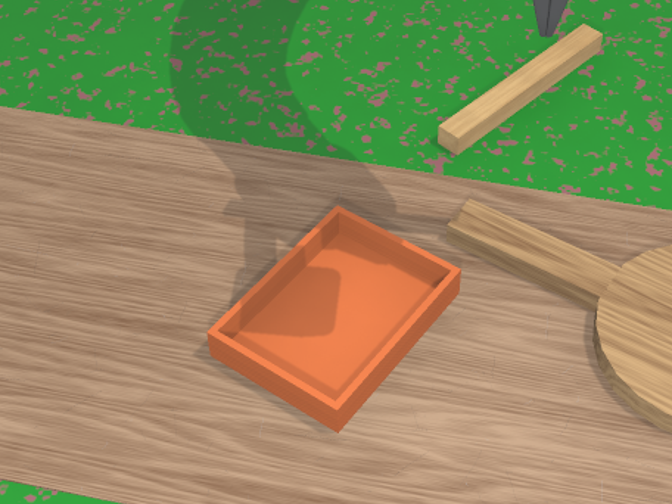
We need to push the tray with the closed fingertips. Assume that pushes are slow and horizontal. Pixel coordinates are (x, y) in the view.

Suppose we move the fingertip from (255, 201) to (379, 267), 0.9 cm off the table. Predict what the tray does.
It slides, and turns clockwise by about 30° (seen from above).

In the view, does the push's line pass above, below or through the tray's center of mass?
Above it

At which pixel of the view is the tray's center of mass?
(337, 316)

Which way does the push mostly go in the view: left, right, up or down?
right
